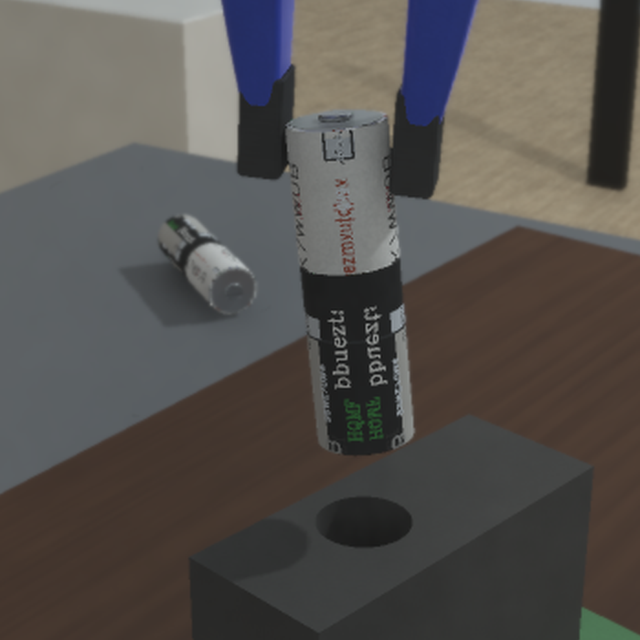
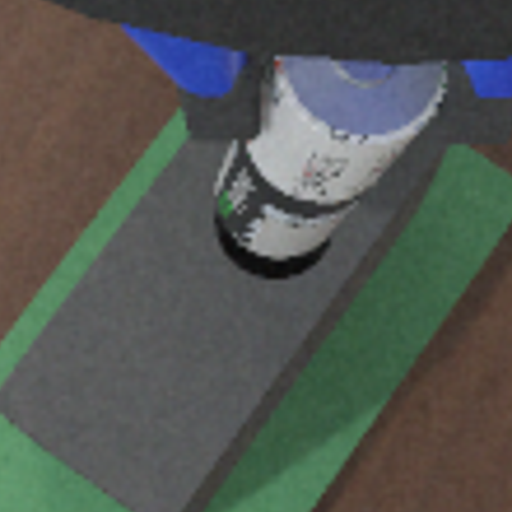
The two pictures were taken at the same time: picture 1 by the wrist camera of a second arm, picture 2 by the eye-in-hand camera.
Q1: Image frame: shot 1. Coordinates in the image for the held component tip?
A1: (366, 436)
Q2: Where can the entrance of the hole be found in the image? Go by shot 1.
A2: (363, 521)
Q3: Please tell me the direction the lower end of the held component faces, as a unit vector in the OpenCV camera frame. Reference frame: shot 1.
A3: [0.07, 0.94, 0.33]
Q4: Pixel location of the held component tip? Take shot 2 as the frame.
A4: (278, 196)
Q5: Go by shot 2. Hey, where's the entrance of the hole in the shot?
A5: (275, 221)
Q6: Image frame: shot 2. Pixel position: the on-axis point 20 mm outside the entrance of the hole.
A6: (278, 188)
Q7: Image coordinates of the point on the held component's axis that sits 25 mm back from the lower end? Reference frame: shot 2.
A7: (302, 157)
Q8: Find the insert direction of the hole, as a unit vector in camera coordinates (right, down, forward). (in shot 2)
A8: [-0.07, 0.13, 0.99]
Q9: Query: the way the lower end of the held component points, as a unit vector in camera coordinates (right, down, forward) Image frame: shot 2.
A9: [-0.17, 0.07, 0.98]
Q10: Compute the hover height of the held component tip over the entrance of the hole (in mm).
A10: 20.5
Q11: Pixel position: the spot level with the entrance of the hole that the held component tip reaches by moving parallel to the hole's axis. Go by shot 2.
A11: (274, 229)
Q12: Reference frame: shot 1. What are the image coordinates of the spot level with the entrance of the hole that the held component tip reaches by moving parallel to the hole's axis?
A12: (365, 517)
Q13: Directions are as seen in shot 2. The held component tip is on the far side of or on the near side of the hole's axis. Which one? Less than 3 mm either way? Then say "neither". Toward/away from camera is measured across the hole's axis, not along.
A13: neither
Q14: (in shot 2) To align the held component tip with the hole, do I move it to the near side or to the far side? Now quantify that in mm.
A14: 1.6 mm to the far side
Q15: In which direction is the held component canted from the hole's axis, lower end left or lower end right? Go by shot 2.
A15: left
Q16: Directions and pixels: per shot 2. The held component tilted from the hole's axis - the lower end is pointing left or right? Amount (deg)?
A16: 6 deg left
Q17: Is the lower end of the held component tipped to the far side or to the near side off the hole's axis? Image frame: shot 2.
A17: far side
